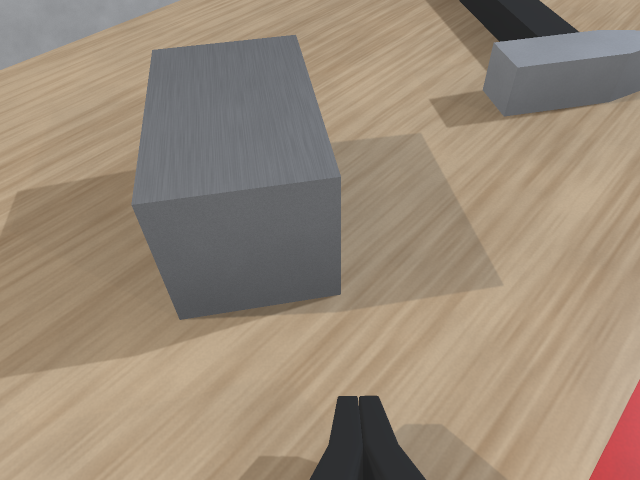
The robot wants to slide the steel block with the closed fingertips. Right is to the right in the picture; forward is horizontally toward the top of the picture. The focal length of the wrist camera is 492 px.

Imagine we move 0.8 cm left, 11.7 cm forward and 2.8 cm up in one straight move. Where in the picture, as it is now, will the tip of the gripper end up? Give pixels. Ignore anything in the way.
[320, 89]

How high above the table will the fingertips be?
3.8 cm

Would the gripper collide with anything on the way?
Yes.

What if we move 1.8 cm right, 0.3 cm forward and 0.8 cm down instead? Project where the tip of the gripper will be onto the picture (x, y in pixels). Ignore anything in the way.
[425, 435]
